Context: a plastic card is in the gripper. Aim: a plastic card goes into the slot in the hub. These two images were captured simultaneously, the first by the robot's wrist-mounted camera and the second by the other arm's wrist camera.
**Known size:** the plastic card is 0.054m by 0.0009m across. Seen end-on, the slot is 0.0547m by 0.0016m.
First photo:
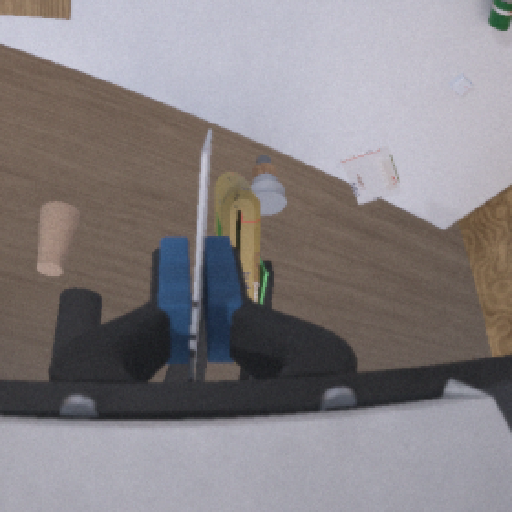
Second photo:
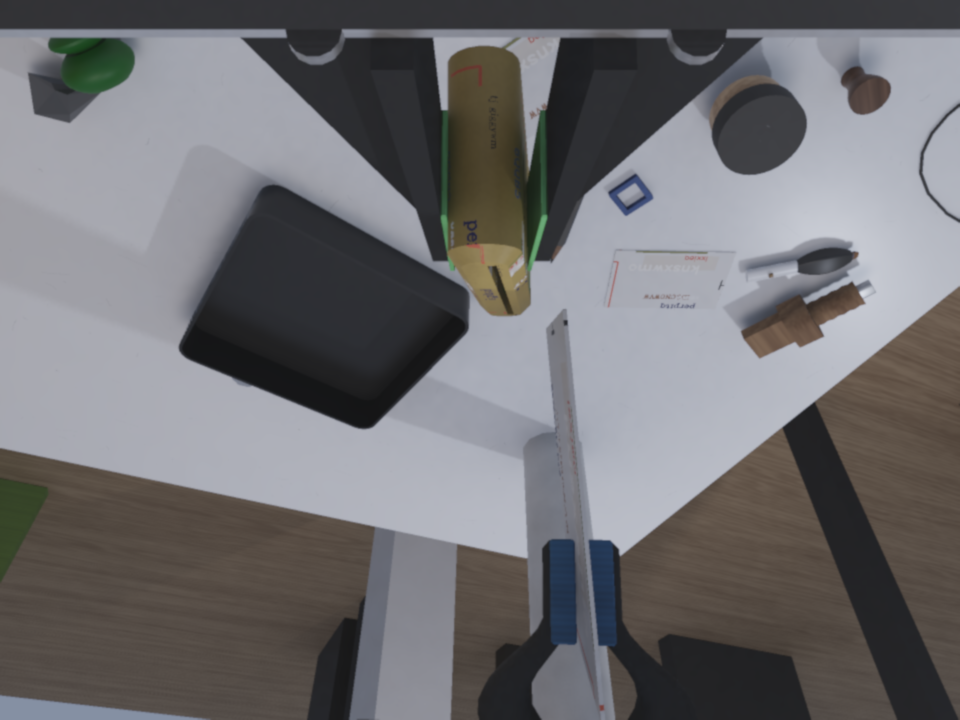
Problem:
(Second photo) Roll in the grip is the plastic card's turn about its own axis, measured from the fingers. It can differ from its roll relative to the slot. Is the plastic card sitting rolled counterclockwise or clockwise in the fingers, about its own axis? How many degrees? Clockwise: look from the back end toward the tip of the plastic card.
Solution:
clockwise, 4°

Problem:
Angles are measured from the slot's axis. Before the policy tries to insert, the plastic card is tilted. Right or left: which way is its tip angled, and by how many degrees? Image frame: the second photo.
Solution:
Left, 5 degrees

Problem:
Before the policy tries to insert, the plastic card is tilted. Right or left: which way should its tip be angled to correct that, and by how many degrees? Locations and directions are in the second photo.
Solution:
Right, 5 degrees

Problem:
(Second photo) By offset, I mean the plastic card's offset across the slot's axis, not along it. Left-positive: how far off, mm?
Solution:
-12 mm

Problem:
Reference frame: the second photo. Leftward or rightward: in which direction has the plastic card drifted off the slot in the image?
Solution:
Rightward

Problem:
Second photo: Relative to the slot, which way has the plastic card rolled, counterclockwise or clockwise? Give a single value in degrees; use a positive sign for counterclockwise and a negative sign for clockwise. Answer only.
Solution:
-4

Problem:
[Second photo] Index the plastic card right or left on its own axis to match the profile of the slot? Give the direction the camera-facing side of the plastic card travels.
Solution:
left

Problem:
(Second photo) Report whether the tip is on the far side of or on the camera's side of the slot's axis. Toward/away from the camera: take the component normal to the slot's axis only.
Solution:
far side

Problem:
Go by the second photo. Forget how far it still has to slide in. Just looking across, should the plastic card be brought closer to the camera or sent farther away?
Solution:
closer

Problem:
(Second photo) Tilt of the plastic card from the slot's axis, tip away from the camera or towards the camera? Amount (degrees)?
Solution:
towards, 3°

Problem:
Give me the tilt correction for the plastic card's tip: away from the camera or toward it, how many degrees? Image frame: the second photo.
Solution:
Away from the camera, 3°
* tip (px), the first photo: (205,212)
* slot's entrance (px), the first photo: (237,286)
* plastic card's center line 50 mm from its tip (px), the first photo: (201,256)
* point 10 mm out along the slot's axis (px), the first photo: (240,299)
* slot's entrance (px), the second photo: (503,294)
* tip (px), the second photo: (554,319)
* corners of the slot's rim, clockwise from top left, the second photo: (487,266), (496,266), (513,313), (507,313)
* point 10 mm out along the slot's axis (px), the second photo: (503,342)
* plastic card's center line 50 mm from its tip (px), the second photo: (573,519)
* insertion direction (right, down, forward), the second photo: [0.00, -1.00, 0.08]
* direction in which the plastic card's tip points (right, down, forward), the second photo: [-0.09, -1.00, 0.03]
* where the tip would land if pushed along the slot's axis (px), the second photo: (554,313)
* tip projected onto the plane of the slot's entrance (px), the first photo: (205,210)

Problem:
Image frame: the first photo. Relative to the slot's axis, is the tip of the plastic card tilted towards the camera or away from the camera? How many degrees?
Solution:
away, 5°

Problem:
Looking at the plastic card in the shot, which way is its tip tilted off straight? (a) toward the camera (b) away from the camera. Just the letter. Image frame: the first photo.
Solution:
b

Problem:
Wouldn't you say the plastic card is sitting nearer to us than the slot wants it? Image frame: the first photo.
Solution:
Yes

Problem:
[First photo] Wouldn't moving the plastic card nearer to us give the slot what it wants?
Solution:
No
